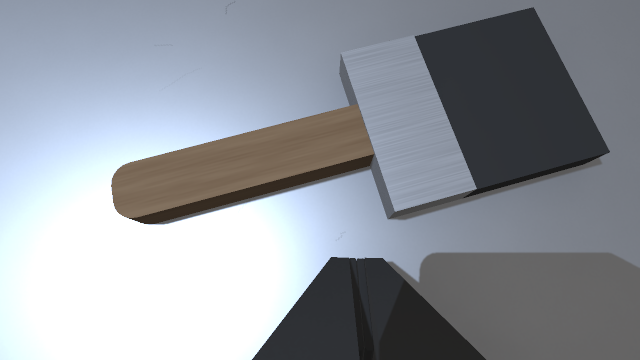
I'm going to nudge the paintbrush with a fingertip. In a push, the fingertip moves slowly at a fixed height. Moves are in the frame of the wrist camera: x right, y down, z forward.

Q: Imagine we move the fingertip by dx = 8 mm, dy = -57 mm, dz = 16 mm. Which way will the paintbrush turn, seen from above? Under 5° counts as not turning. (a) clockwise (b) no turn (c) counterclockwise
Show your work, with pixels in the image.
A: The push goes from (355, 270) to (373, 95).
In the image, it goes mostly up.
The center of mass is at (393, 127).
The push's line passes left of the center of mass.
Pushing up, left of the center of mass, turns it clockwise.
Answer: a

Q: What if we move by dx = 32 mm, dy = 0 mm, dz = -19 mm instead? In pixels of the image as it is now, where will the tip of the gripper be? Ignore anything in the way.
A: (490, 288)
